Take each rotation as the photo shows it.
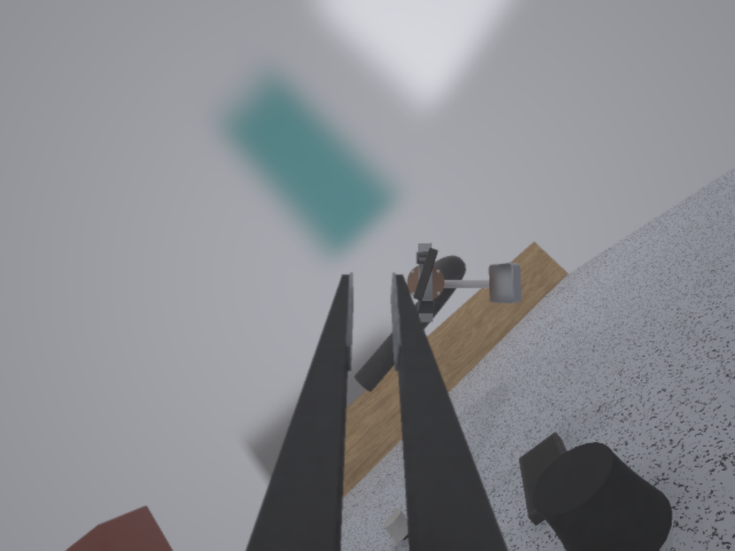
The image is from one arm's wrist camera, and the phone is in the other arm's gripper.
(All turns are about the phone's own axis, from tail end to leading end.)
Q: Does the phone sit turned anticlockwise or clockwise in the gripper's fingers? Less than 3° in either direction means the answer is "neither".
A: clockwise
